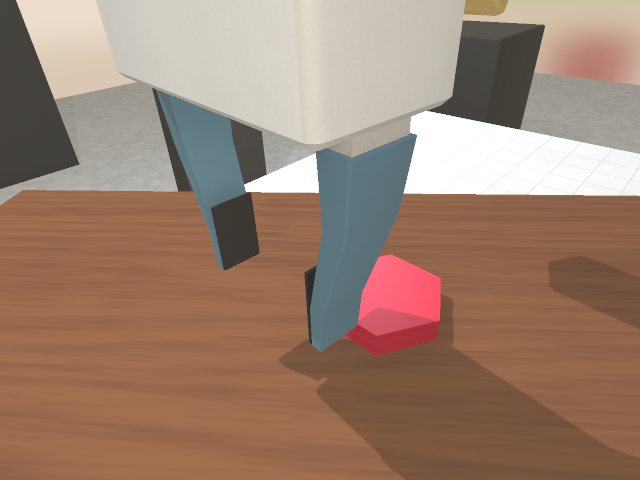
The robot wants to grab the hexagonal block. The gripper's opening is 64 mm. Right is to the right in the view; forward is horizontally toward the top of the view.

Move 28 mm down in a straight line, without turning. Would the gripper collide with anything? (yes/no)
no
